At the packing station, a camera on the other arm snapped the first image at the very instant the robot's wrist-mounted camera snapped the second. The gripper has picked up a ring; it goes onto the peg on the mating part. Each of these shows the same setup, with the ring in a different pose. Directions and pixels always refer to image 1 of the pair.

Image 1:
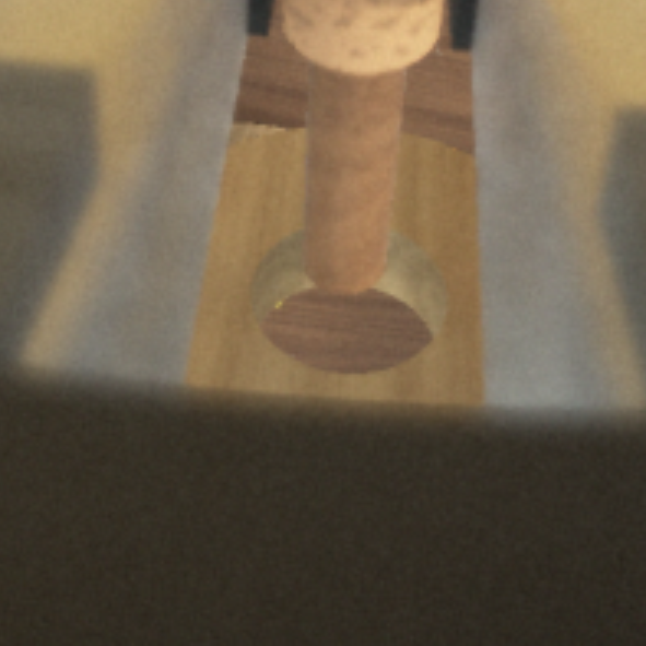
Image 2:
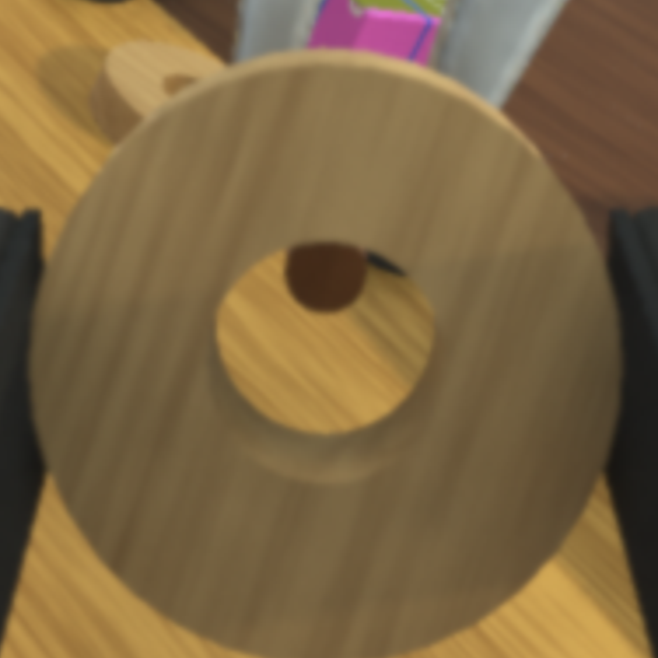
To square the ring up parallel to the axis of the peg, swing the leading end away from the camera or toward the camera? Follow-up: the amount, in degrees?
0°
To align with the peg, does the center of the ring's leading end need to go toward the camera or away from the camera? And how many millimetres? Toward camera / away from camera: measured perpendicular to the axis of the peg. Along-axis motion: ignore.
Toward, 2 mm
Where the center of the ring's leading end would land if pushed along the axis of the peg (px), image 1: (353, 244)

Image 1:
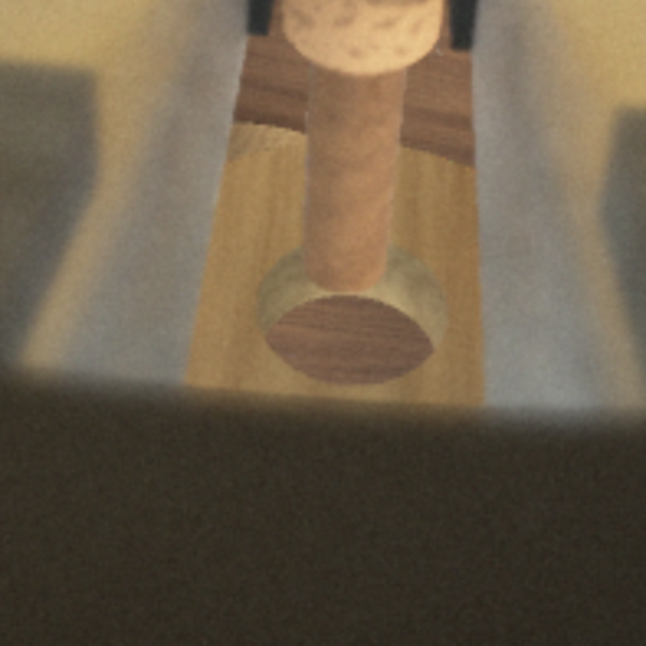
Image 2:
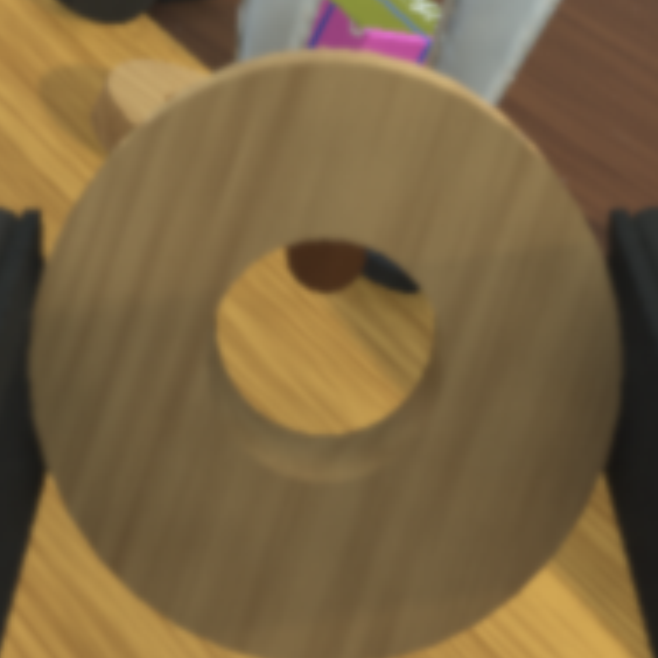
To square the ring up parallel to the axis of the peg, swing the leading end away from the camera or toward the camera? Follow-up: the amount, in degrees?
0°
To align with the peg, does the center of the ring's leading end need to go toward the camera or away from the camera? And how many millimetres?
Toward, 3 mm
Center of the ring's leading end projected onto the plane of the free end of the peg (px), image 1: (357, 236)

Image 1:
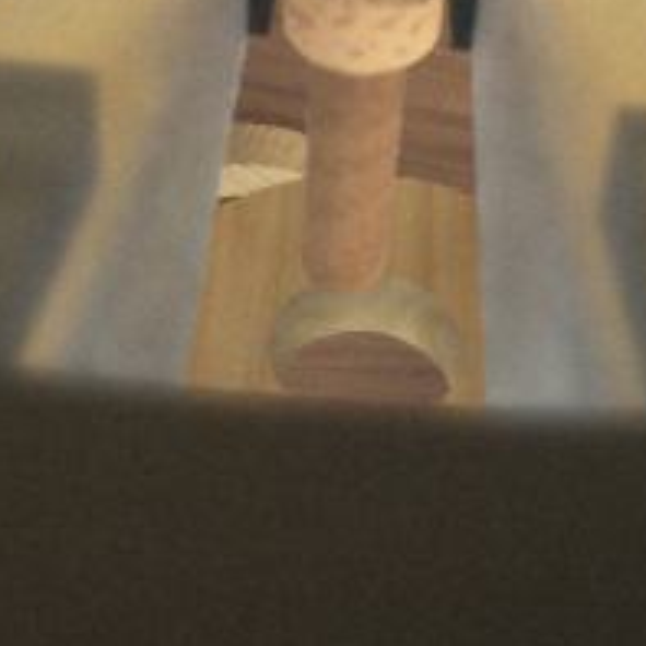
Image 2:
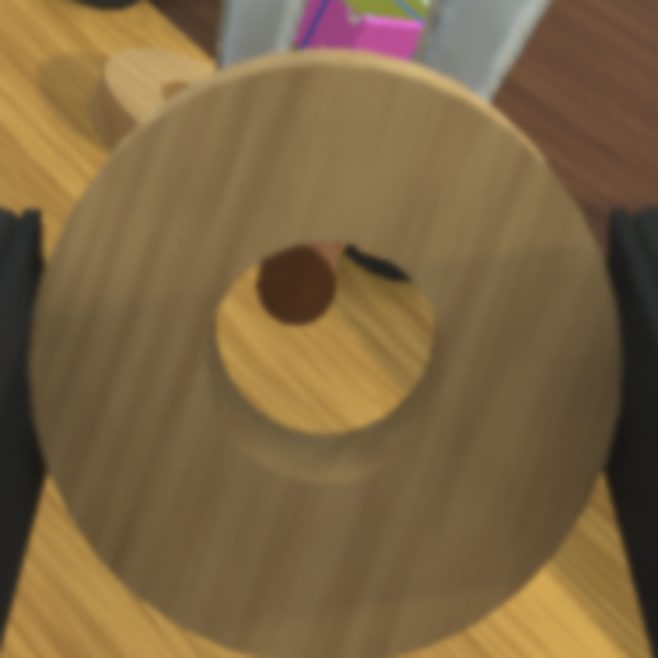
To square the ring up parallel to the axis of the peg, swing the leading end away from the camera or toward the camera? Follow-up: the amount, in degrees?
0°
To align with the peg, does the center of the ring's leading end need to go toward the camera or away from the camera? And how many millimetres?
Away, 1 mm
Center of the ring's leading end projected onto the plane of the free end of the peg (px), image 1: (372, 272)
